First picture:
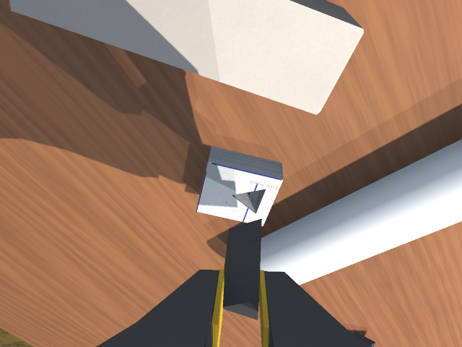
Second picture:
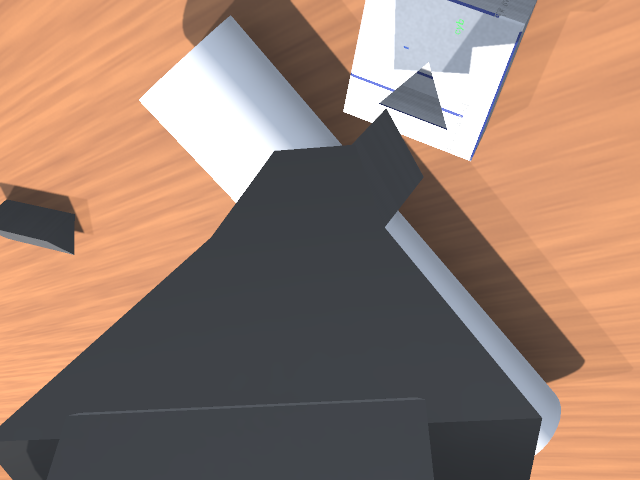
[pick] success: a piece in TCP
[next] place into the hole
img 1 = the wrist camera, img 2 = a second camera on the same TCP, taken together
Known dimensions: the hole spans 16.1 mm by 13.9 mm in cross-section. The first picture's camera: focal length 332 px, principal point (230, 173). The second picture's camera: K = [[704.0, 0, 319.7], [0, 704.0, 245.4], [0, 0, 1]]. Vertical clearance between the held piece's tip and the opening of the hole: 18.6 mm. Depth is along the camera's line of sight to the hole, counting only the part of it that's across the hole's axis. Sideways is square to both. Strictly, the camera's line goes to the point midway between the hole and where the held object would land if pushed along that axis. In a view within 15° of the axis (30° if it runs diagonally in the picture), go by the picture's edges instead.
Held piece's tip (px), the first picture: (250, 229)
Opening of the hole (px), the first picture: (251, 199)
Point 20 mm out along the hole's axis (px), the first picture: (250, 232)
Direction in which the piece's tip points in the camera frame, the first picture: [0.09, -0.69, 0.72]
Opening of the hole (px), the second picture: (417, 99)
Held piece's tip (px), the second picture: (387, 148)
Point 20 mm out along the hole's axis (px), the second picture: (385, 152)
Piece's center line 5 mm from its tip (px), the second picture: (375, 162)
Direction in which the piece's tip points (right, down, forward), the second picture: [0.51, -0.60, 0.62]
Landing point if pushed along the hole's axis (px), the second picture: (417, 99)
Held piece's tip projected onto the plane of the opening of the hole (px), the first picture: (251, 199)
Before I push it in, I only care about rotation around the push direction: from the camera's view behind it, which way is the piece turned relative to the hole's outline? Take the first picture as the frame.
Counterclockwise
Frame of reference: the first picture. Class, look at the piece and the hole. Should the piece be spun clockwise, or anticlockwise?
clockwise
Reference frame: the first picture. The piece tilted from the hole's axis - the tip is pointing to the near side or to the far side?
Near side
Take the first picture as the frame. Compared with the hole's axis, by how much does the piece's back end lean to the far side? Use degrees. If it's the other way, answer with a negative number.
7
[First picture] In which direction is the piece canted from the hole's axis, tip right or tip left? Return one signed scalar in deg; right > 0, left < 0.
2
